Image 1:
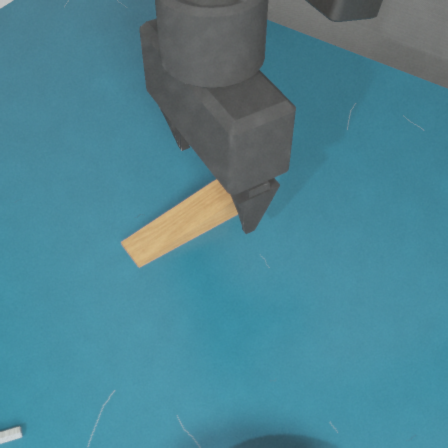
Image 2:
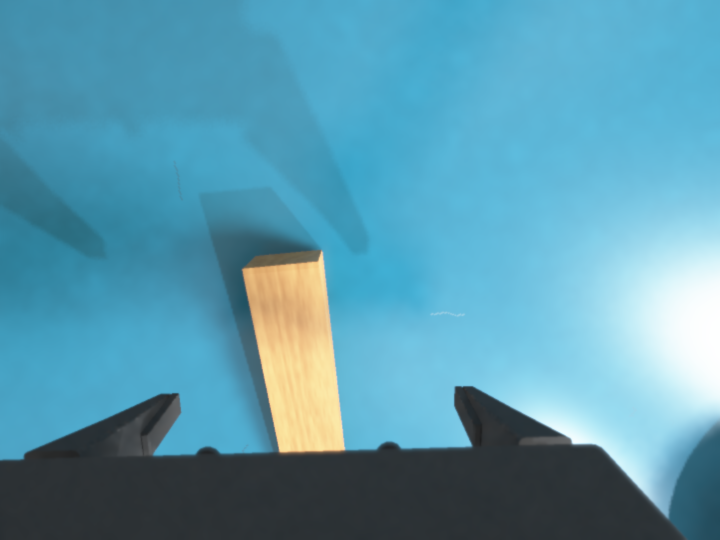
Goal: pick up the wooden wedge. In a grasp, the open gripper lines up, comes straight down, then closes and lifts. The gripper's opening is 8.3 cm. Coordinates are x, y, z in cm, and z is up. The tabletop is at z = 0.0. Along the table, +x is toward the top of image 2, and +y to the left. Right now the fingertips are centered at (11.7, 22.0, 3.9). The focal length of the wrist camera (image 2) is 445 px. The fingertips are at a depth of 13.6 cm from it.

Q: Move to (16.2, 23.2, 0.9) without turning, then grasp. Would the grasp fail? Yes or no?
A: Yes
